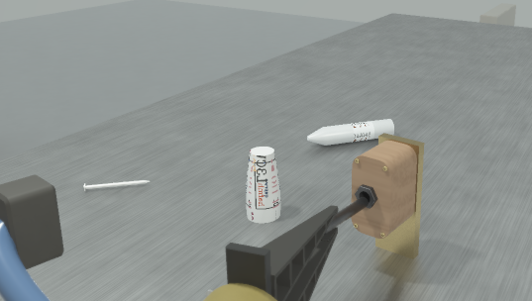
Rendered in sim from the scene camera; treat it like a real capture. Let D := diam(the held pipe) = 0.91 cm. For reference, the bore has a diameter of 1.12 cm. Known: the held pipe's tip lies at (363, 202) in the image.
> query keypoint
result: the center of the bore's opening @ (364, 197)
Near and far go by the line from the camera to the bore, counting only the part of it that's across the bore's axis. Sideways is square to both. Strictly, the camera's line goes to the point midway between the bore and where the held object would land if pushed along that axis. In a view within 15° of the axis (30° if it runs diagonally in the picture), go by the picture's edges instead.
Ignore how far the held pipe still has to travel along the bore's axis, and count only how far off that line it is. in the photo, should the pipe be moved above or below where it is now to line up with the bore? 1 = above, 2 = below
1
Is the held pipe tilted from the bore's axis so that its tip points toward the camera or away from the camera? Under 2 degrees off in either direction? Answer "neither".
away
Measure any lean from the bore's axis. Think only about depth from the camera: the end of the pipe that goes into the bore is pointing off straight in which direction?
Away from the camera
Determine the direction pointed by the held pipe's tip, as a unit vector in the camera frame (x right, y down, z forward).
[0.30, -0.06, 0.95]
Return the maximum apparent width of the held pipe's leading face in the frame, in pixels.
11 px
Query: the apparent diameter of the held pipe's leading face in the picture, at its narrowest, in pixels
10 px
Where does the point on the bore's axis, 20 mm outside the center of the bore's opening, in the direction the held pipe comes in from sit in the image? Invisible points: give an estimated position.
(350, 206)
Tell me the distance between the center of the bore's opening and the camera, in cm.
52.2 cm
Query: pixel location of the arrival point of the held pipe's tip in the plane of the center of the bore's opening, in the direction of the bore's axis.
(364, 201)
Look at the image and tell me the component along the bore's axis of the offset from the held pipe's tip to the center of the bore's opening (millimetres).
1.5 mm
